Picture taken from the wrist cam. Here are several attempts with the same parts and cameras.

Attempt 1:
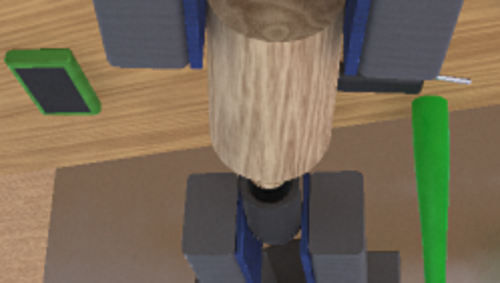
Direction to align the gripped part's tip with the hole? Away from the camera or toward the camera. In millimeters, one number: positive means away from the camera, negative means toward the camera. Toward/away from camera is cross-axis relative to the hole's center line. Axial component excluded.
4.0

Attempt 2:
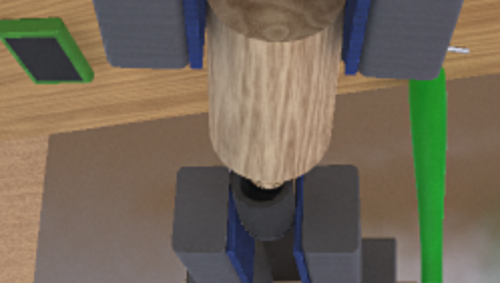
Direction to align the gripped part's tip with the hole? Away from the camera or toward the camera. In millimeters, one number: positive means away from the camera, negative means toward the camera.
1.3
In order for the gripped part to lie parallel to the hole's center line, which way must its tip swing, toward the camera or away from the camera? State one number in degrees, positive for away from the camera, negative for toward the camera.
3

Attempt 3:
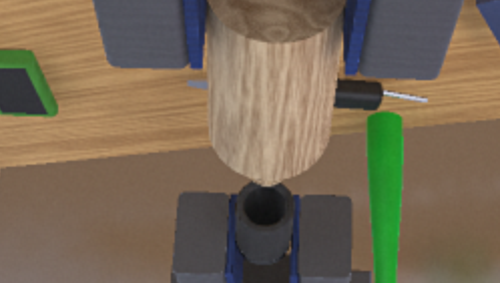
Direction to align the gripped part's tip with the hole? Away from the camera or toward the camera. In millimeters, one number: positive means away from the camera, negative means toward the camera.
0.0
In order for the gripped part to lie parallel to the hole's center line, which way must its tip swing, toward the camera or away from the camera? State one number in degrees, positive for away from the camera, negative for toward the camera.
0
